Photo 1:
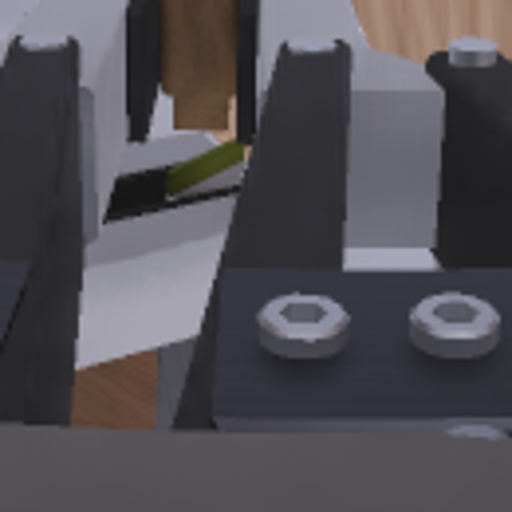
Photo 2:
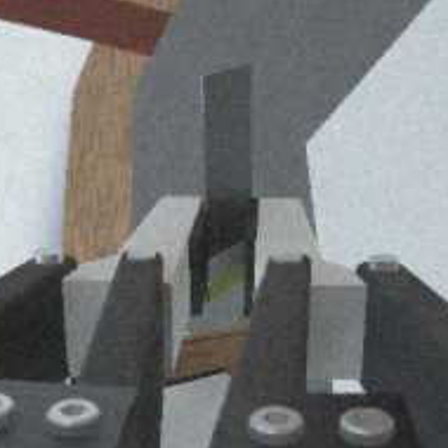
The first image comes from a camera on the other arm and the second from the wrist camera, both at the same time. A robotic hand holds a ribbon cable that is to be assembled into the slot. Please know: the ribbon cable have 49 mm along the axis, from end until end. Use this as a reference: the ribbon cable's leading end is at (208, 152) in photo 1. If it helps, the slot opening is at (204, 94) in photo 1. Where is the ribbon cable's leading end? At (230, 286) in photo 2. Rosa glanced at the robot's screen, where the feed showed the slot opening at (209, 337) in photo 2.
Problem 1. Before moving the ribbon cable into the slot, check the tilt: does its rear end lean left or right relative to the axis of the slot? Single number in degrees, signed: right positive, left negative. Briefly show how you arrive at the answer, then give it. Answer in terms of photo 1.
Tip at (208, 152)
30 mm back along its center line: (196, 327)
If it were straight, that would be at (208, 323)
The difference has a component of 12.5 px left
At about 6.4 px/mm, that's 12.5 / 6.4 = 2.0 mm
Its rear end leans asin(2.0 / 30) = 4° that way, so its tip points right
=> -4

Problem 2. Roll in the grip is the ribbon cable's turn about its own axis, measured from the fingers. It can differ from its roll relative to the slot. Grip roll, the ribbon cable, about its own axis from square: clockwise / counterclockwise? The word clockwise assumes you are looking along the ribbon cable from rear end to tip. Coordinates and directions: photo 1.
clockwise

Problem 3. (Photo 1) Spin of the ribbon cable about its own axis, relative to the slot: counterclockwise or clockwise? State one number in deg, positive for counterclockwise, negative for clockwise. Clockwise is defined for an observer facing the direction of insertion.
+34

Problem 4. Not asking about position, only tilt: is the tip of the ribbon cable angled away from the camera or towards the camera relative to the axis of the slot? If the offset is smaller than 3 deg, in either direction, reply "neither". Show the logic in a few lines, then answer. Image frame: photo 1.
Tip at (208, 152)
30 mm back along its center line: (196, 327)
If it were straight, that would be at (208, 323)
The difference has a component of 4.4 px towards the camera
At about 3.46 px/mm, that's 4.4 / 3.46 = 1.3 mm
Its rear end leans asin(1.3 / 30) = 2° that way, so its tip points away from the camera
=> neither

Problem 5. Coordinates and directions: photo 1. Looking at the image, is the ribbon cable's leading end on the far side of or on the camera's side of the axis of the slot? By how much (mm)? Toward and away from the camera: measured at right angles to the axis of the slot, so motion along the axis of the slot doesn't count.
5.4 mm to the far side

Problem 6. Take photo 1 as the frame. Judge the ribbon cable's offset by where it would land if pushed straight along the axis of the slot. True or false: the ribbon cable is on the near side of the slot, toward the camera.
False
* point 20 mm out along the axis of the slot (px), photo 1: (204, 220)
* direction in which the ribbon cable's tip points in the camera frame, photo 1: [0.07, -0.96, -0.26]
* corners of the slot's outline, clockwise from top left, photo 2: (167, 342), (246, 329), (250, 332), (170, 346)
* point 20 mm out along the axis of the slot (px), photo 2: (208, 254)
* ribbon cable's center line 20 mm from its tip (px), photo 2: (229, 203)
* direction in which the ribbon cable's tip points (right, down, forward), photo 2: [0.02, 0.94, 0.34]
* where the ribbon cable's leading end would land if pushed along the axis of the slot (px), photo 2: (230, 333)
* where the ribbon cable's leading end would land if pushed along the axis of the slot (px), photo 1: (208, 79)

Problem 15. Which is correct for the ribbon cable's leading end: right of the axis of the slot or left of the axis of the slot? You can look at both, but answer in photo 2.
right

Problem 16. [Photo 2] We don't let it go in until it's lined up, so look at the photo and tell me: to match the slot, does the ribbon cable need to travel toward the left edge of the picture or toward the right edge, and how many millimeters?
Toward the left edge, 4.8 mm
